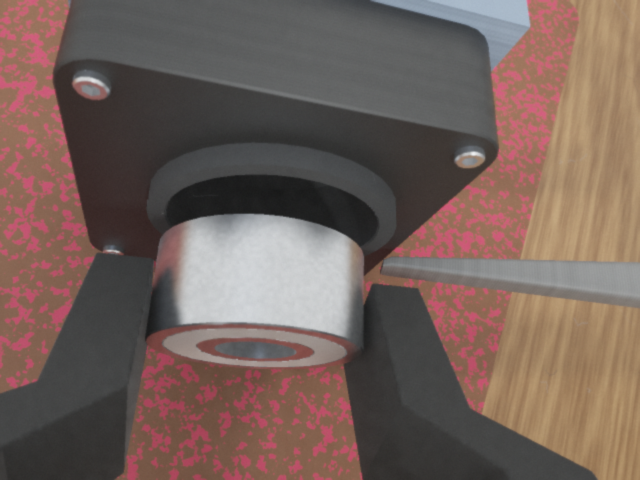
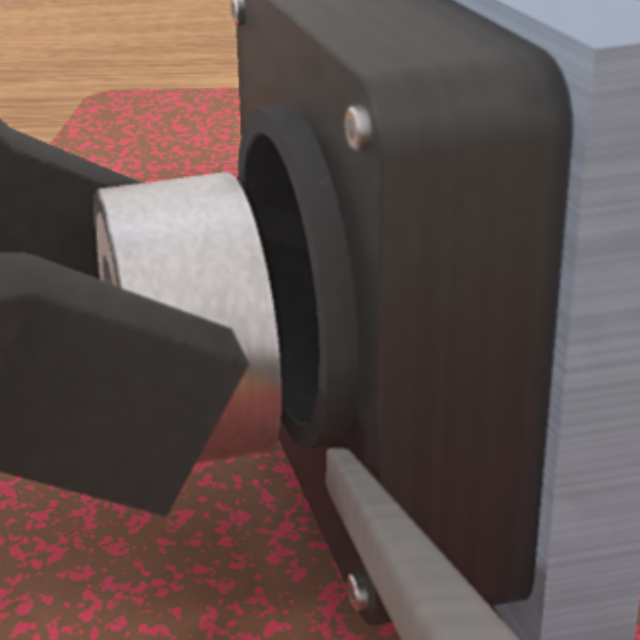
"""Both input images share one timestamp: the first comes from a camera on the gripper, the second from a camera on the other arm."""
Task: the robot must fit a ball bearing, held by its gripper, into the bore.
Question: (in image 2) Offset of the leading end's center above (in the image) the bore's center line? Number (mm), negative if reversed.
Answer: -4.0

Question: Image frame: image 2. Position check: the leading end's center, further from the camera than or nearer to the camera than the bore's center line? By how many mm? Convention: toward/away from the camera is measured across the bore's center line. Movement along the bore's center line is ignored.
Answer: Further, 3.1 mm
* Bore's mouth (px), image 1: [273, 226]
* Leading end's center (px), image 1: [262, 257]
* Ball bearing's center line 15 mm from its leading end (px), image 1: [257, 330]
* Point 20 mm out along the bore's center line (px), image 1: [266, 326]
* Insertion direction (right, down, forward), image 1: [0.03, -0.92, 0.38]
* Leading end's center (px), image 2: [244, 311]
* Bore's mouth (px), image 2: [276, 278]
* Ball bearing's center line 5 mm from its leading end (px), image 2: [209, 316]
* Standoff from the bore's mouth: 4.7 mm
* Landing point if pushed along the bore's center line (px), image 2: [276, 307]
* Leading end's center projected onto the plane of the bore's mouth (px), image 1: [264, 235]
